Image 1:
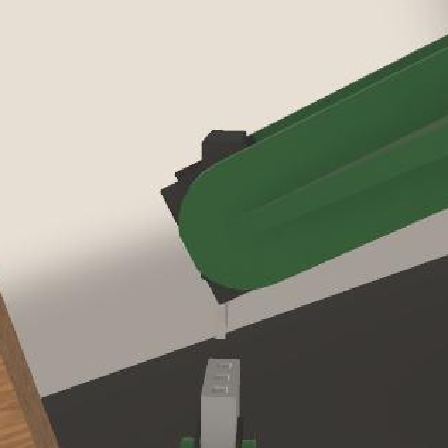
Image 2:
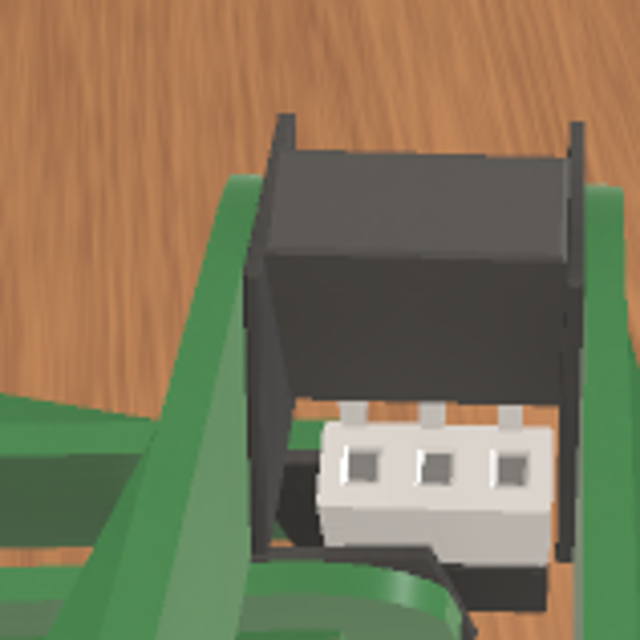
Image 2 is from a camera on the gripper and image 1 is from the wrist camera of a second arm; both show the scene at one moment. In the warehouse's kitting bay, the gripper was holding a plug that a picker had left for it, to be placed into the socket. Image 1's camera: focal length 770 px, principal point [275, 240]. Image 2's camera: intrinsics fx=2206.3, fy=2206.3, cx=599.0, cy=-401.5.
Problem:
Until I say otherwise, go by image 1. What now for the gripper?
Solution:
It's lined up and straight, so guide it straight in.
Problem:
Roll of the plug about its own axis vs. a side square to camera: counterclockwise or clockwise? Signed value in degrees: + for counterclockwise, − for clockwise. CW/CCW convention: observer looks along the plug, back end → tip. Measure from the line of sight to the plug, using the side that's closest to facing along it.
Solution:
-3
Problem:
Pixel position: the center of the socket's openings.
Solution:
[221, 376]
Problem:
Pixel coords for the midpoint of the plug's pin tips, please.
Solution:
[222, 326]
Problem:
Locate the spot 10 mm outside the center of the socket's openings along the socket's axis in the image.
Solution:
[222, 320]
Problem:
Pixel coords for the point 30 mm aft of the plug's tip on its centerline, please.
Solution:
[225, 146]
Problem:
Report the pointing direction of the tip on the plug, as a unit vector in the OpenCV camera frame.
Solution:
[-0.03, 0.97, 0.23]
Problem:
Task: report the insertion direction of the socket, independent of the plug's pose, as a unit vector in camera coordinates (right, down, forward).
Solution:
[-0.03, 0.97, 0.23]
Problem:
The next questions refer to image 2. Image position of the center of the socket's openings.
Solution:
[436, 466]
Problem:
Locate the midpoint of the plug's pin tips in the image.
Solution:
[433, 417]
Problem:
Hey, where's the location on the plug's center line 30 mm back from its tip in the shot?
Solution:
[419, 216]
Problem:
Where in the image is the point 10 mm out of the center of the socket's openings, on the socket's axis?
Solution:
[432, 412]
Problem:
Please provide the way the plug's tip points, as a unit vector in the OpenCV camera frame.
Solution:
[-0.03, 0.65, 0.76]
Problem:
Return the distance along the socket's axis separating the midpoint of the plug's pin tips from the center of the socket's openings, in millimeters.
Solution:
9.0 mm
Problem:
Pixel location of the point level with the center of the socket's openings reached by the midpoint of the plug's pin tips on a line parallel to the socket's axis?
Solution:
[436, 466]
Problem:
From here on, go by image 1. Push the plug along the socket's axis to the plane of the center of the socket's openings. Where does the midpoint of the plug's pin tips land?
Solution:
[221, 376]
